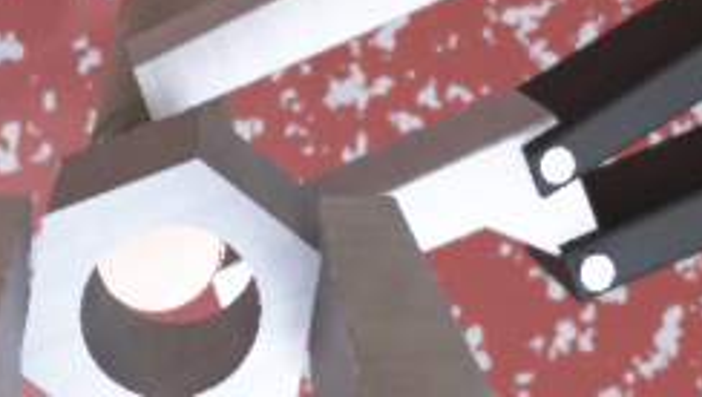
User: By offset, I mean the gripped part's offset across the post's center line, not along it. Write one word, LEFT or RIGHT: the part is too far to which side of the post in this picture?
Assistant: RIGHT
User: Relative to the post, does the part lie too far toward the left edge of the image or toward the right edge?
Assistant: It lies too far toward the right edge.
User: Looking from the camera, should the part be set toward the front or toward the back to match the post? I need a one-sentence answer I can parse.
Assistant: It should be set toward the back.
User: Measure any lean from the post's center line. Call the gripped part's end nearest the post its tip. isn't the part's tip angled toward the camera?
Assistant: yes
